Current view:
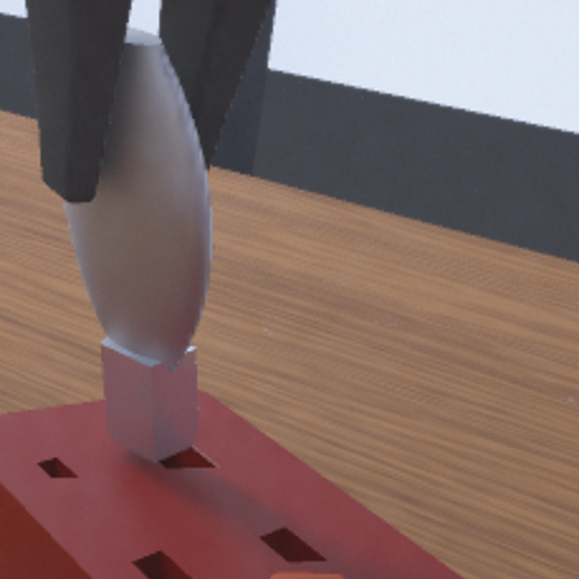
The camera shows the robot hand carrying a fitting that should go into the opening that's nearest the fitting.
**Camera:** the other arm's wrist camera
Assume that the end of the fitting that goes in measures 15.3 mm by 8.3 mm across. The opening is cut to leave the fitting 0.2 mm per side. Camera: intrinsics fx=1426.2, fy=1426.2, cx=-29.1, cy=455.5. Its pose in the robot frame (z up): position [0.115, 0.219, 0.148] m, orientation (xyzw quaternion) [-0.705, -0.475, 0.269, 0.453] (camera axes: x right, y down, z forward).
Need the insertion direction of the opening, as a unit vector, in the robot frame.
[0.00, 0.00, -1.00]
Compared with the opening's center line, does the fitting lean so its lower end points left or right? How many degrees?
Right, 8 deg
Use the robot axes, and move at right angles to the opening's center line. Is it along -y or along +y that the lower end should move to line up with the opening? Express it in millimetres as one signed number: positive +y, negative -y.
5.2
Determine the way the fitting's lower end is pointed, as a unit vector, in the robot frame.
[-0.10, 0.23, -0.97]
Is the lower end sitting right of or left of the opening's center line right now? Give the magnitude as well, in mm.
Left, 4.2 mm
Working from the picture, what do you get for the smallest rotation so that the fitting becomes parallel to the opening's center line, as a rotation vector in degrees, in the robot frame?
[-13, -6, 0]
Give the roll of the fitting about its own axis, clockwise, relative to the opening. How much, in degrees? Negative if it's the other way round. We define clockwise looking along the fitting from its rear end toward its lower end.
-18
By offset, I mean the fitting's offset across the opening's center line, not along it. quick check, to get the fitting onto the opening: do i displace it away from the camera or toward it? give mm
away from the camera, 3.1 mm
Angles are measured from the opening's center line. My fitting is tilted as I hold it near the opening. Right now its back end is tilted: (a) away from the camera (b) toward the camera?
b
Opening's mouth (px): (172, 450)
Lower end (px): (148, 442)
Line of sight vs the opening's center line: 65 deg
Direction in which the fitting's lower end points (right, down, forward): [0.12, 0.79, 0.60]
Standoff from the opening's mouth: 2.3 mm
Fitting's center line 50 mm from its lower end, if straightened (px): (182, 150)
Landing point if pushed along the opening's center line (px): (146, 455)
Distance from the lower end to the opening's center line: 5.2 mm
